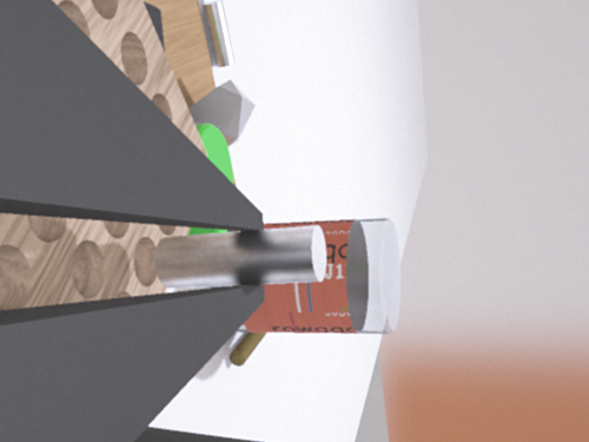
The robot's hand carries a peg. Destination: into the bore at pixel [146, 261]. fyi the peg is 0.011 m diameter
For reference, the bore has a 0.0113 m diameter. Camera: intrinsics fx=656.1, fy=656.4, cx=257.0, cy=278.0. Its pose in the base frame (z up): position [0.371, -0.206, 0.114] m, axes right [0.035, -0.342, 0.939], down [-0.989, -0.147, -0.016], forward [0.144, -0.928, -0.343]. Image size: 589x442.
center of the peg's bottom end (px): (167, 262)
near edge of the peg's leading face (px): (155, 263)
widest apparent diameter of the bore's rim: 50 px
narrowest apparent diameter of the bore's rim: 25 px
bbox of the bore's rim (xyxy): [133, 236, 158, 286]
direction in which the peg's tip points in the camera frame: [-0.94, 0.05, 0.34]
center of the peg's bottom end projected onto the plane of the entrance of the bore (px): (133, 263)
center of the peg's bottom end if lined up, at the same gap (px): (179, 260)
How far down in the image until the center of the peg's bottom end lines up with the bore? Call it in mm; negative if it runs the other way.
-0.3
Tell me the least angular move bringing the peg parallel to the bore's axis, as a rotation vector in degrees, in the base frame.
[0, -2, 0]
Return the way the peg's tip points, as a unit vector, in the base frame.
[-0.03, 0.00, -1.00]
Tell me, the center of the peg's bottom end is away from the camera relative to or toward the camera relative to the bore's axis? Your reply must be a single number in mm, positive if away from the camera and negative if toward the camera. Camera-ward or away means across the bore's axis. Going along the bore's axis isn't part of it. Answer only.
-5.5
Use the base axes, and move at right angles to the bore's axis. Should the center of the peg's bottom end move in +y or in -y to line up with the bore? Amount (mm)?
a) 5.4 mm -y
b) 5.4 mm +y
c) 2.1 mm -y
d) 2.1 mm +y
a
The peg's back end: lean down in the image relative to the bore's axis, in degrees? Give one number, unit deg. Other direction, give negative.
-2
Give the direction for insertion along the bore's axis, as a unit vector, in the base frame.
[0.00, 0.00, -1.00]
